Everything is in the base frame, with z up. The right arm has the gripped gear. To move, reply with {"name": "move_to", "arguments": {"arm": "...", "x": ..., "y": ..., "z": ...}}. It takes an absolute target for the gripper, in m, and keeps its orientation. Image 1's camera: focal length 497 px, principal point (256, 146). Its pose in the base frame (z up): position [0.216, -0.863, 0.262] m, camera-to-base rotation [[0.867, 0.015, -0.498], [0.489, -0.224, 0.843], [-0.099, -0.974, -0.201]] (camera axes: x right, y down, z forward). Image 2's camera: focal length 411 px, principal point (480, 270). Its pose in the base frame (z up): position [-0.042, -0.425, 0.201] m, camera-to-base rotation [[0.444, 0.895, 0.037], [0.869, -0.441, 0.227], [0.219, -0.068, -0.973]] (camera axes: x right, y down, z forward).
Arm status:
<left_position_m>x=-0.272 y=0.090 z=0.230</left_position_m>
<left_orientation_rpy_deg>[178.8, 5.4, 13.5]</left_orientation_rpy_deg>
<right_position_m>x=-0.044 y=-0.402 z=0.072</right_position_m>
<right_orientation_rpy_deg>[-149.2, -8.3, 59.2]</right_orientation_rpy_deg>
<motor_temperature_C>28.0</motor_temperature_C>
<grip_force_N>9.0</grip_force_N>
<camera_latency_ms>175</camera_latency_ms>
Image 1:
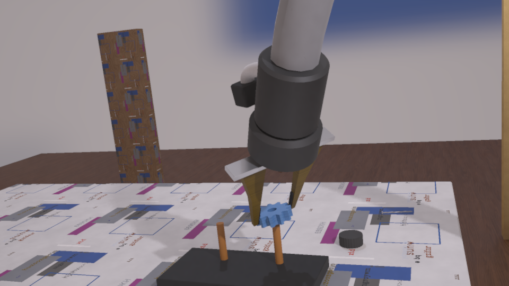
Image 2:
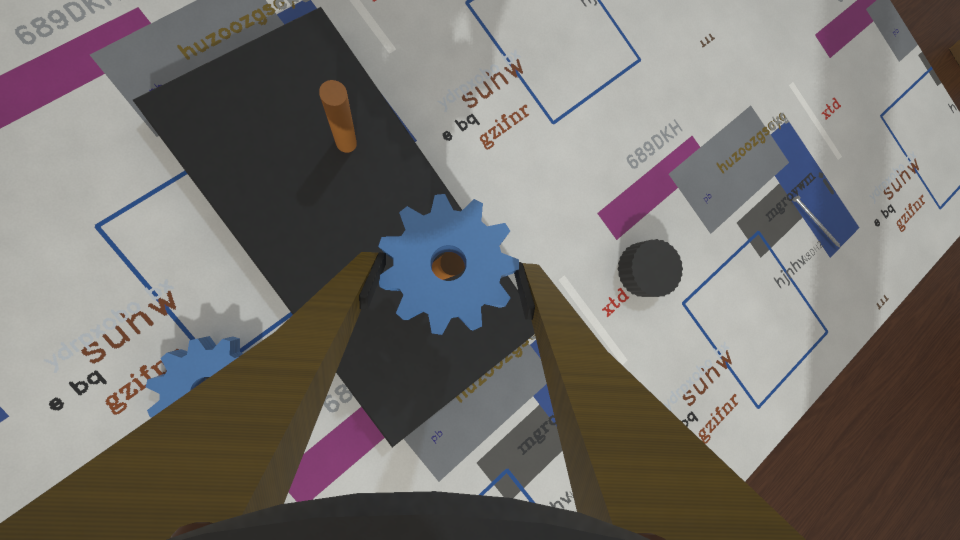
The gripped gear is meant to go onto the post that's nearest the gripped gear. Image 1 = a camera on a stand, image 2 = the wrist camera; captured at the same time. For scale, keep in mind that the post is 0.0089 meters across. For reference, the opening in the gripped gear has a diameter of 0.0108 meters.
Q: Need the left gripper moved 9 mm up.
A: {"name": "move_to", "arguments": {"arm": "left", "x": -0.272, "y": 0.090, "z": 0.239}}
